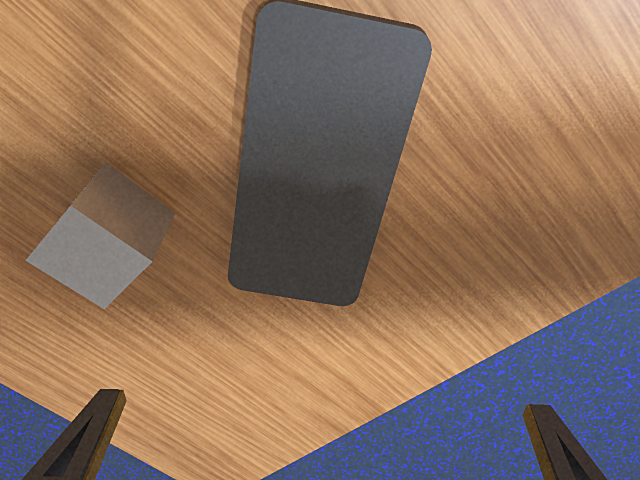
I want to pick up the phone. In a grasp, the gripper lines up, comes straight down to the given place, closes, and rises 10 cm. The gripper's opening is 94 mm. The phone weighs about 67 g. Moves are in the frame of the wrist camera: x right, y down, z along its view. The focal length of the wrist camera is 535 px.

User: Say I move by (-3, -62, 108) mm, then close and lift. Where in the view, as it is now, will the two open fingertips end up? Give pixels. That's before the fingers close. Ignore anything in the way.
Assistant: (207, 182) and (421, 189)

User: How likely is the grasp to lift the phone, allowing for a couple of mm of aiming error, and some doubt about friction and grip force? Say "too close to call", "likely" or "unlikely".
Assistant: unlikely

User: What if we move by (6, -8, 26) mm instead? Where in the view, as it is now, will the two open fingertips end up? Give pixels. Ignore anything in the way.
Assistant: (179, 339) and (510, 351)

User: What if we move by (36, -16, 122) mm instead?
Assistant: (299, 284) and (502, 290)

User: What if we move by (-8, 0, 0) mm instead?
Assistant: (91, 394) and (488, 409)

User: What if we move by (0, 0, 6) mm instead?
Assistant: (134, 387) and (514, 401)
